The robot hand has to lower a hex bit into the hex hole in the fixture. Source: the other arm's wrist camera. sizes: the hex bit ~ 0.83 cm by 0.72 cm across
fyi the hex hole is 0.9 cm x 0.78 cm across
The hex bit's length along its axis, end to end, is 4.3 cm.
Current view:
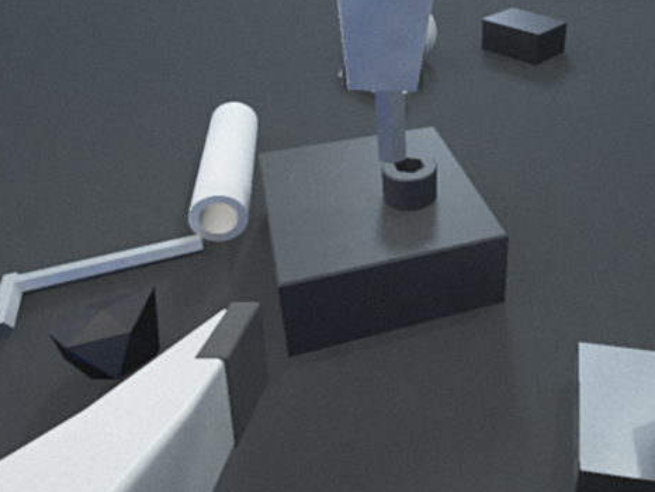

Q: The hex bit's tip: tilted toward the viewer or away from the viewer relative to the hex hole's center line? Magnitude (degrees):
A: 0°

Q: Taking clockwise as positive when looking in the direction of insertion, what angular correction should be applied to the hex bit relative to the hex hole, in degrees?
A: -13°

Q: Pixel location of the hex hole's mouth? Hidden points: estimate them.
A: (409, 165)

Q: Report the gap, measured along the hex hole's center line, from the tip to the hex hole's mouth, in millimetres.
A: 5.6 mm

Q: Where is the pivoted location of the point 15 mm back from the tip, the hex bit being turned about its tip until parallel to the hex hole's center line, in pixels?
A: (390, 106)

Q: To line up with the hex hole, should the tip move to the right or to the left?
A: Right

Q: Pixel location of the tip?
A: (392, 157)

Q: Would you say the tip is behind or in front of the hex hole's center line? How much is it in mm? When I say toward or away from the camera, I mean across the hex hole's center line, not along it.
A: In front, 4.8 mm

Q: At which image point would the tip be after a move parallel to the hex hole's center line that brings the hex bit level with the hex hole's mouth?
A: (393, 175)
